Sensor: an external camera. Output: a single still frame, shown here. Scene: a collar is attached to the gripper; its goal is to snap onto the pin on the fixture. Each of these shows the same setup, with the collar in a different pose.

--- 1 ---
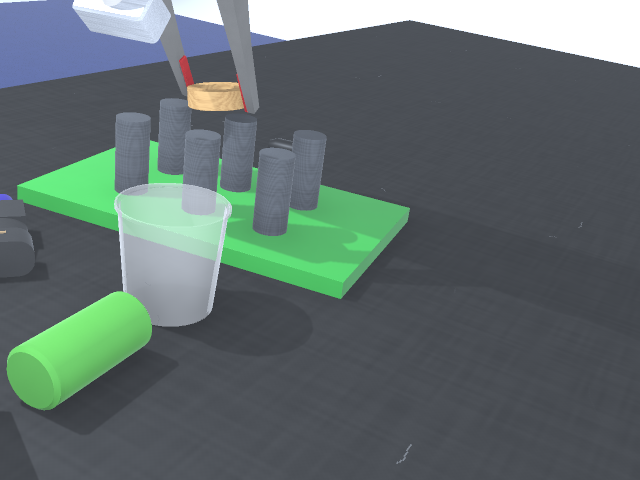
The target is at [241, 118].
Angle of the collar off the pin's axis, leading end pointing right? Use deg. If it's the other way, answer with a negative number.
6

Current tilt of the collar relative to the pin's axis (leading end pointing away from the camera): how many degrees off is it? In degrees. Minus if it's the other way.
-4

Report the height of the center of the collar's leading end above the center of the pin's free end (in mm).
4.9 mm

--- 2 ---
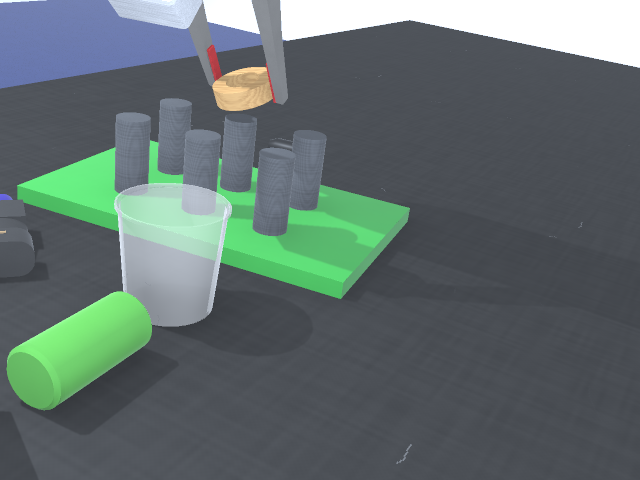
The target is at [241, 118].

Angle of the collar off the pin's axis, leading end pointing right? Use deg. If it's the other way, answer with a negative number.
19

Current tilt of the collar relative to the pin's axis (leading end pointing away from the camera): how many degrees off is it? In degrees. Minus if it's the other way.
9

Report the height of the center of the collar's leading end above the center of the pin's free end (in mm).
15.9 mm

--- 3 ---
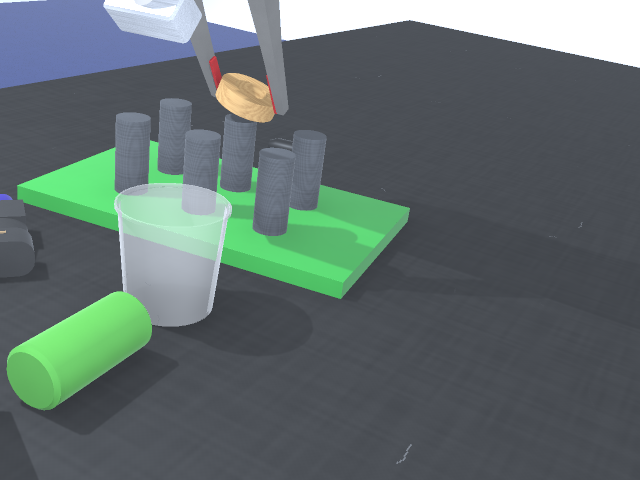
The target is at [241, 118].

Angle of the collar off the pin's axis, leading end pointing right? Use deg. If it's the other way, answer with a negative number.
-17

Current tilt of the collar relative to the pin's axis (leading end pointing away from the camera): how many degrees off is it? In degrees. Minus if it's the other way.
9

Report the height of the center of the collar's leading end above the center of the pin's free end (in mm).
8.4 mm

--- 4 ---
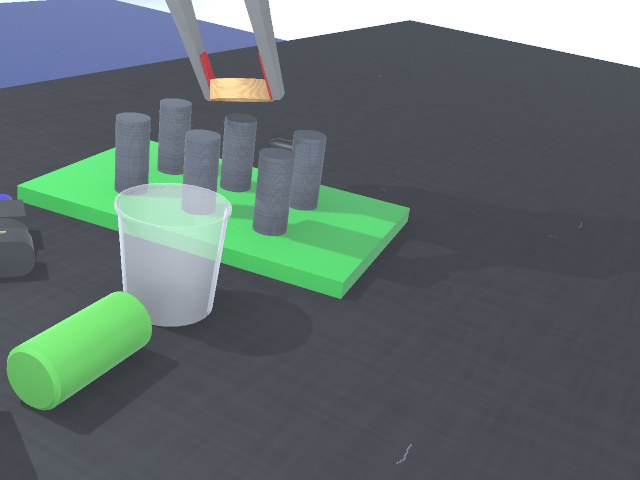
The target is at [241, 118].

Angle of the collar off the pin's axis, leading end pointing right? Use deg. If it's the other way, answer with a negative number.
5

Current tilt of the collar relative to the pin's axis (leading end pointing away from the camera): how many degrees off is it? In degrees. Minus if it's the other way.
-18

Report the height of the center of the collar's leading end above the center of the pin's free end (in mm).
16.8 mm

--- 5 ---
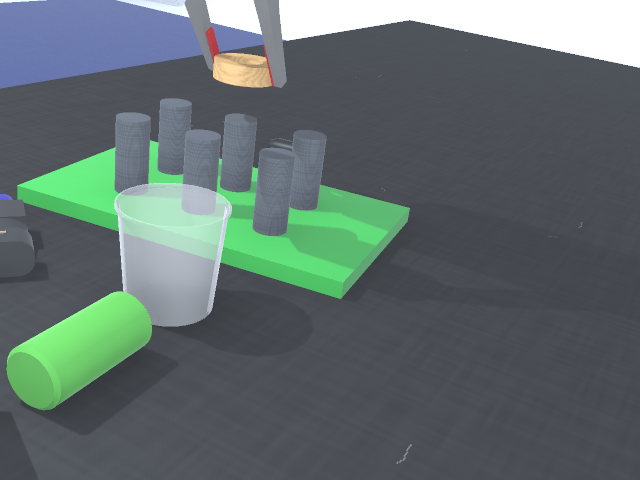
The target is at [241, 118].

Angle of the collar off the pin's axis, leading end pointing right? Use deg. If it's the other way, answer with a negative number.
0

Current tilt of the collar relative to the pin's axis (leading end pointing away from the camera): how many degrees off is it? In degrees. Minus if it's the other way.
0

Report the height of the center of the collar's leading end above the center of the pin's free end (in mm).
28.8 mm

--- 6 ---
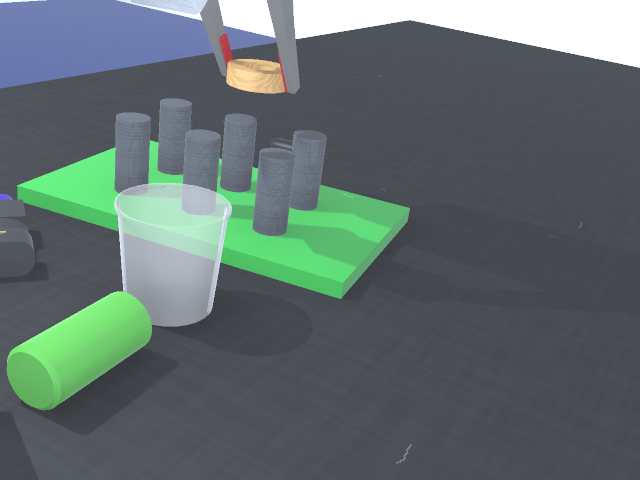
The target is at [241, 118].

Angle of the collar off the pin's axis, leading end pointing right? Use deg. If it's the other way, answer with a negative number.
0

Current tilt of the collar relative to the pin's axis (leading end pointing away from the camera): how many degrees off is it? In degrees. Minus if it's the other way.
0

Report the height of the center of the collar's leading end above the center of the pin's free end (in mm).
25.7 mm
